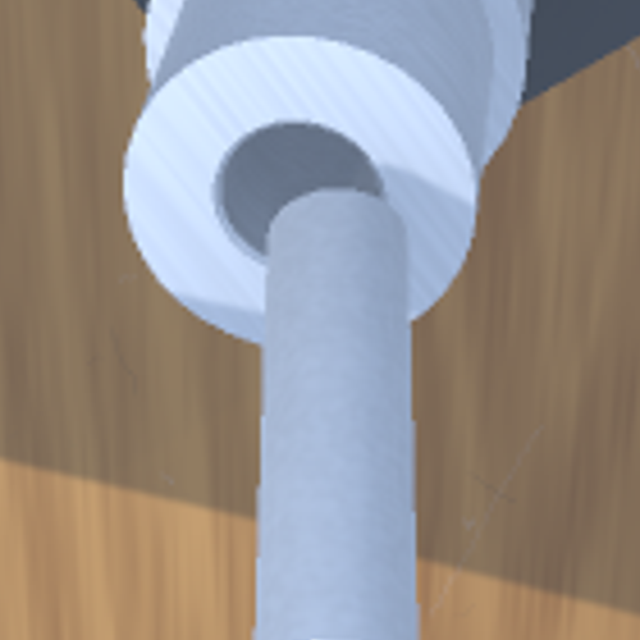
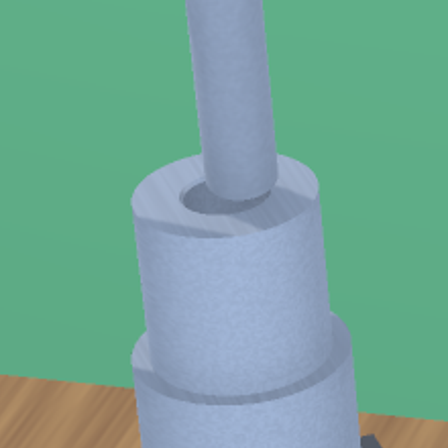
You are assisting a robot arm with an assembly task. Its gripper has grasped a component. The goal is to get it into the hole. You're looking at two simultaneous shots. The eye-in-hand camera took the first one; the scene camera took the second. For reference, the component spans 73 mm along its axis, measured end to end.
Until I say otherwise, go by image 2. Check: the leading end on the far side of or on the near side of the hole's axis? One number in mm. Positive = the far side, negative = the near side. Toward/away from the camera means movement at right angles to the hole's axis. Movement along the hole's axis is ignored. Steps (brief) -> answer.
Image 2: leading end at (242, 180), hole at (225, 193)
Image 1: leading end at (337, 232), hole at (299, 198)
Let g be the gap along the axis, d the offset away from image 2's camera, and s the offset to the right in image 2
s ≈ 1.9 mm
In image 2 it looks 1.1 mm out along the axis: 0.89 g + 0.46 d = 1.1
In image 1 it looks 1.3 mm out along the axis: 0.48 g - 0.72 d - 0.5 s = 1.3
Solving: g = 2.1 mm, d = -1.7 mm
=> -1.7
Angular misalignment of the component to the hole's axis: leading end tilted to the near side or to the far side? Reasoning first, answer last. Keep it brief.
If it were straight, the component would be seen about 63° from end-on
It's seen about 48° from end-on
Its tail end leans 63 - 48 = 15° to the near side, so its leading end points to the far side
=> far side
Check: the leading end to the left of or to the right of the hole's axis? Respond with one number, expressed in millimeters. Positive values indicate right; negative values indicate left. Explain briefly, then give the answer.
Leading end at (242, 180), hole at (225, 193)
Gap along the axis ≈ 2.1 mm
Pushed straight in, it lands at (243, 198)
Its miss has a component of 18.2 px right
Scale that way ≈ 9.42 px/mm
Offset = 18.2 / 9.42 = 1.9 mm
=> 1.9
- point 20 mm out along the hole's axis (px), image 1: (252, 387)
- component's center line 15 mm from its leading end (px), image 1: (337, 429)
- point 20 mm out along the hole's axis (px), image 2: (207, 23)
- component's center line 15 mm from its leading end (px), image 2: (231, 73)
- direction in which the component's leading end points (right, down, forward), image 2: [0.04, 0.72, 0.69]
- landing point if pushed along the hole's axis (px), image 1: (341, 213)
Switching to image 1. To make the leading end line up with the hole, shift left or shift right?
left
